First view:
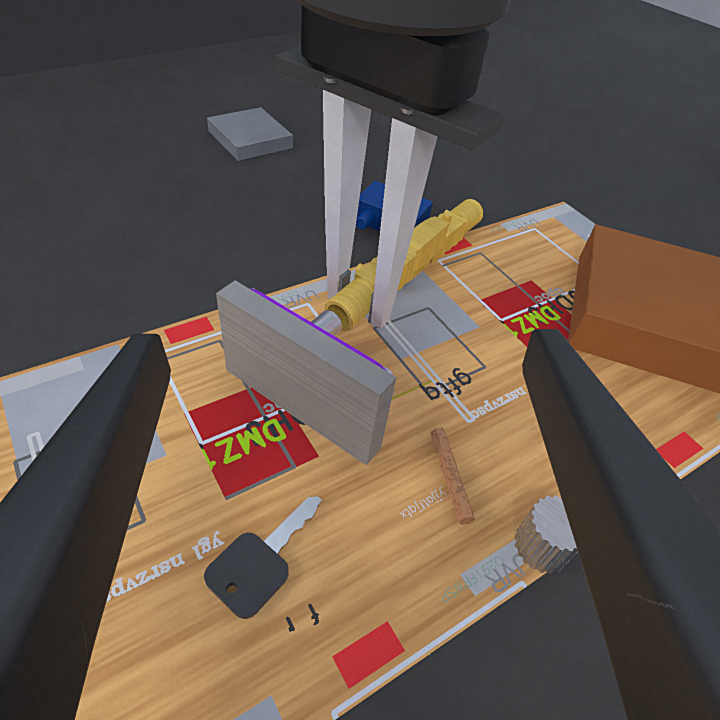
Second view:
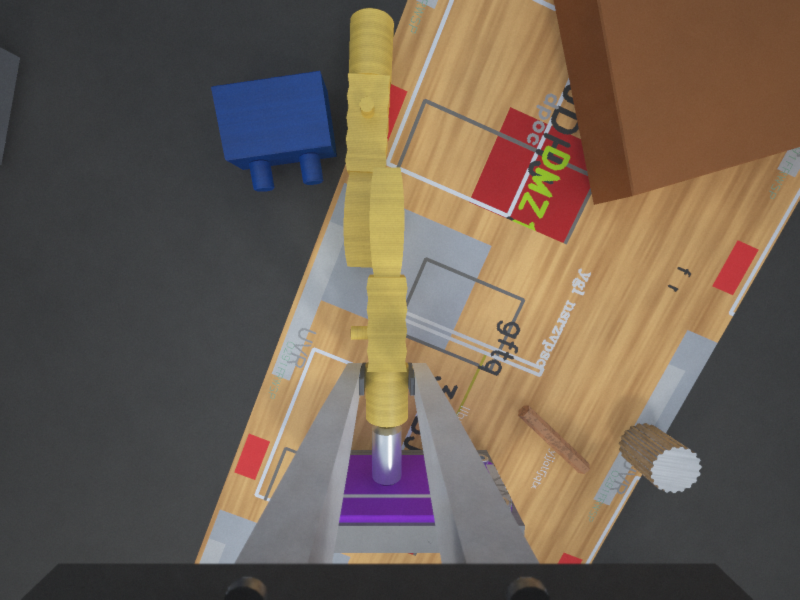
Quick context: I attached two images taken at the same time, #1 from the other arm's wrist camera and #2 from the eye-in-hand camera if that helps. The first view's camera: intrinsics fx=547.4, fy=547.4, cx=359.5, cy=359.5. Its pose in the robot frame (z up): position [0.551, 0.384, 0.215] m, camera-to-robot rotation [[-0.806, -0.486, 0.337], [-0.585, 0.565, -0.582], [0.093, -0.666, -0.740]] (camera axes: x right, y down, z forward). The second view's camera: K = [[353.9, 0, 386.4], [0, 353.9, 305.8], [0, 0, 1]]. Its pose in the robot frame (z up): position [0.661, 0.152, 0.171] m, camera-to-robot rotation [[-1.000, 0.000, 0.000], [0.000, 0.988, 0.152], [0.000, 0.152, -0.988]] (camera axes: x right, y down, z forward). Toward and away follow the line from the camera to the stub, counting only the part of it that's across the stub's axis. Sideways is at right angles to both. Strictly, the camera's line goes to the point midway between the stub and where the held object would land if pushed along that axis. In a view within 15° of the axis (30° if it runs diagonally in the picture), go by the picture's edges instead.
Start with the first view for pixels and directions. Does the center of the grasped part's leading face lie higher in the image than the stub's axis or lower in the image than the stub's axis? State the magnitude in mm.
0 mm
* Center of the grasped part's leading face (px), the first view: x=338, y=316
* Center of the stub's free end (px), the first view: x=334, y=319
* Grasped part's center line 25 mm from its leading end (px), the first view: x=367, y=291
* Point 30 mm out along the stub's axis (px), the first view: x=369, y=289
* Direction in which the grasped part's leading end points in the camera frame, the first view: [-0.58, 0.57, -0.58]
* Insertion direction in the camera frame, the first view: [-0.58, 0.57, -0.58]
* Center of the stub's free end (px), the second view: x=386, y=423
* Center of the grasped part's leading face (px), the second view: x=386, y=417
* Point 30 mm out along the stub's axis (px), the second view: x=386, y=356
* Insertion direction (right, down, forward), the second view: [0.00, 0.99, 0.15]
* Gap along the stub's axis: 3 mm
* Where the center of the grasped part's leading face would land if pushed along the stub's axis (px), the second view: x=386, y=423
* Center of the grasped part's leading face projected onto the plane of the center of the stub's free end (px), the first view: x=334, y=319
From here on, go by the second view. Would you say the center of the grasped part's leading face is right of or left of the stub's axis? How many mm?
0 mm
